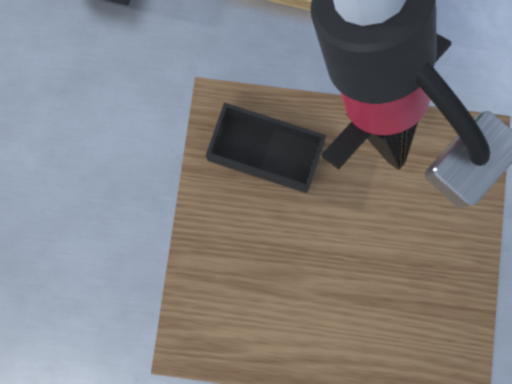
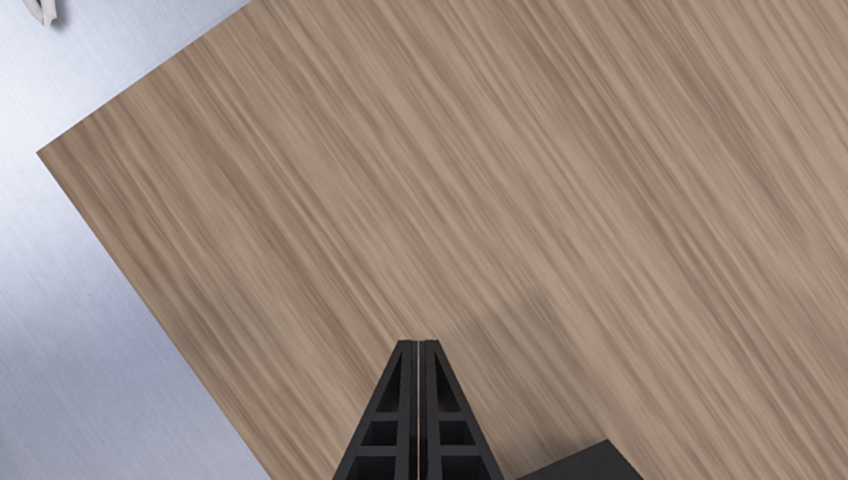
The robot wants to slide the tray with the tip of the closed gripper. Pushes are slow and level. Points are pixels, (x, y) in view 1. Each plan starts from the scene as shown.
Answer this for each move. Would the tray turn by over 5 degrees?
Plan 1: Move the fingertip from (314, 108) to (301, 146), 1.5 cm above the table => Yes
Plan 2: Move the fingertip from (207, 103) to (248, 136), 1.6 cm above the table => No
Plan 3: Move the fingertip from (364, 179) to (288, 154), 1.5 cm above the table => No
